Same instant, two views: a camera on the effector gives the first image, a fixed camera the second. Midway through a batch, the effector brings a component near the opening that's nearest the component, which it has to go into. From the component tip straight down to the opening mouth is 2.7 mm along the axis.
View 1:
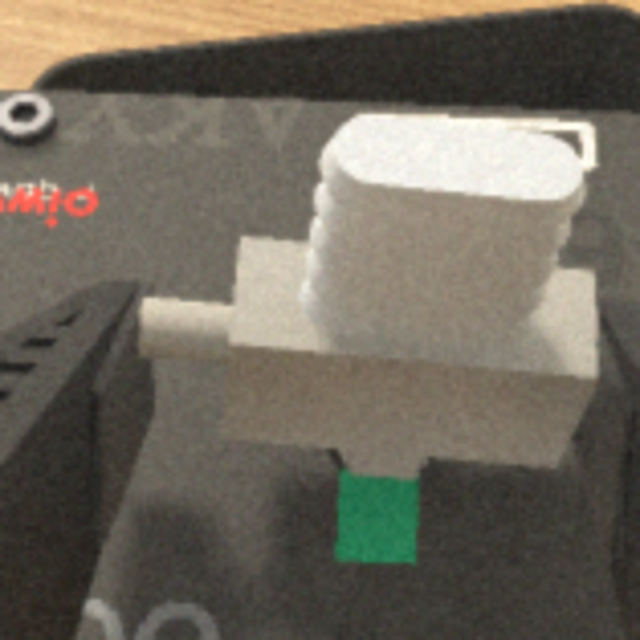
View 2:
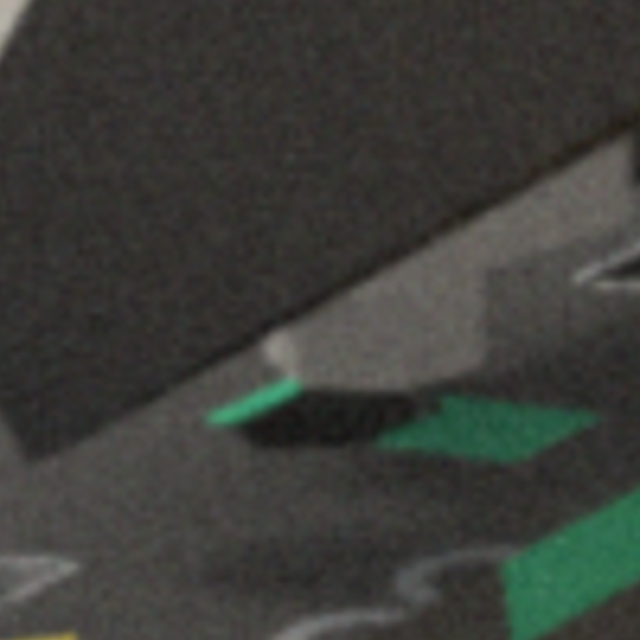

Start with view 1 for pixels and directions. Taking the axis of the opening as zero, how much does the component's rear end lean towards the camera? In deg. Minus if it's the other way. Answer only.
+4.0
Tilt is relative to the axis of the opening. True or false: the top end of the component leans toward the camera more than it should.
True
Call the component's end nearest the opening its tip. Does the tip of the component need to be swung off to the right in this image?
Yes.
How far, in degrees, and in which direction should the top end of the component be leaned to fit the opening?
5.8° to the left
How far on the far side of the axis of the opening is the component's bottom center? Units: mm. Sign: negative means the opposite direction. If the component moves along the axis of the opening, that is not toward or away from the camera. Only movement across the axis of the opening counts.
-2.2
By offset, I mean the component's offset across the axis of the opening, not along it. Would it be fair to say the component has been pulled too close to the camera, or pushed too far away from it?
pulled
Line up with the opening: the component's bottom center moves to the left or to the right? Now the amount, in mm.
1.1 mm left
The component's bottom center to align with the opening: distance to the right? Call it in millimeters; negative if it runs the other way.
-1.1
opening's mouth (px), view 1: (372, 425)
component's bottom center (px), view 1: (383, 430)
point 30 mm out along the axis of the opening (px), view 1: (382, 220)
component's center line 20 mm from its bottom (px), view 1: (415, 315)
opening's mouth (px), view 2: (337, 415)
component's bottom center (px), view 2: (374, 364)
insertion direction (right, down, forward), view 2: [0.10, 0.96, 0.27]
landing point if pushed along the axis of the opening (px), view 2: (381, 413)
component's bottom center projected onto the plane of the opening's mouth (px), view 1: (382, 445)
